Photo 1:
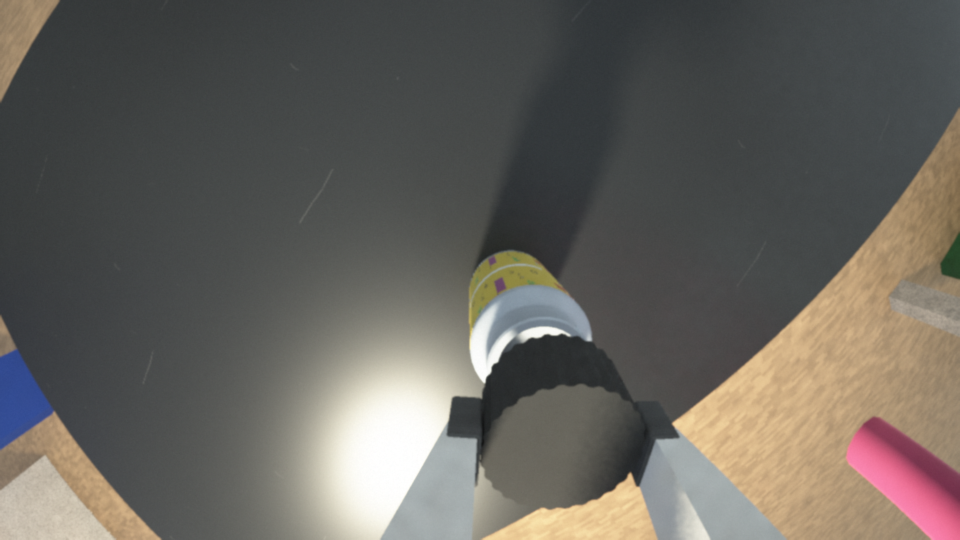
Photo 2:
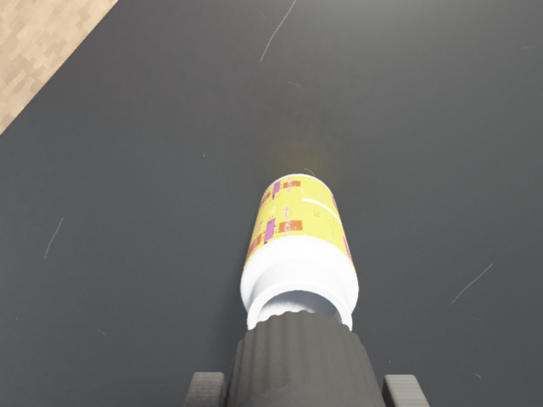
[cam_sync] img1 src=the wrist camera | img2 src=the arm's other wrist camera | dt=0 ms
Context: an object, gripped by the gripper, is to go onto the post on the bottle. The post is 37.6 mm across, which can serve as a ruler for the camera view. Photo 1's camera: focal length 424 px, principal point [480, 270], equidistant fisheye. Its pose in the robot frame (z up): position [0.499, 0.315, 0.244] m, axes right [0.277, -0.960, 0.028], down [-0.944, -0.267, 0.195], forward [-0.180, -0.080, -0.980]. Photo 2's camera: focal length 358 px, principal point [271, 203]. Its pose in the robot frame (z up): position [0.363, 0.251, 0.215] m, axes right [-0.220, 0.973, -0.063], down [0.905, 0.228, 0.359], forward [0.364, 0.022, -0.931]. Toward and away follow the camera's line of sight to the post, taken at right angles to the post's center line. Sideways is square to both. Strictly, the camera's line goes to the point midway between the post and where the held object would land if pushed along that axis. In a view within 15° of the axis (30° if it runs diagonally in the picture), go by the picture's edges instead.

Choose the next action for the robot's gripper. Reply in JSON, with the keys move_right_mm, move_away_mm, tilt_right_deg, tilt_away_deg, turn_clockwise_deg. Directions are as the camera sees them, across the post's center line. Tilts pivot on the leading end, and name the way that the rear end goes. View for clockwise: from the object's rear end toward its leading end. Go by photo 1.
{"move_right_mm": 0.0, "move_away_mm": 0.0, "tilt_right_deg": 5, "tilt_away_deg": -3, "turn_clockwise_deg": 0}
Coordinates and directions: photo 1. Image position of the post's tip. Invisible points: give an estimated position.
[541, 368]
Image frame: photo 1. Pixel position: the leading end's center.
[551, 395]
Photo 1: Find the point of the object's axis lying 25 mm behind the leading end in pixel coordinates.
[563, 448]
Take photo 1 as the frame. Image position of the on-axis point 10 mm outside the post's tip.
[545, 381]
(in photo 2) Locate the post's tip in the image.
[299, 326]
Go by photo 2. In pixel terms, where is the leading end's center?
[299, 370]
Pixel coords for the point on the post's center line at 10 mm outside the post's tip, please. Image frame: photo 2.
[299, 346]
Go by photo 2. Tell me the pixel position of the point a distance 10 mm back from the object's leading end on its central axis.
[301, 396]
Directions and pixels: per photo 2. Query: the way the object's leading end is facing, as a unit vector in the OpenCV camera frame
[0.02, -0.28, 0.96]
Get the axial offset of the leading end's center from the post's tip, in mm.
19.8 mm
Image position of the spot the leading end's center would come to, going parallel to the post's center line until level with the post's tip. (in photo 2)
[299, 326]
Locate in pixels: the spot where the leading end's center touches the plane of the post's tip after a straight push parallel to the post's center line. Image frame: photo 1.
[541, 368]
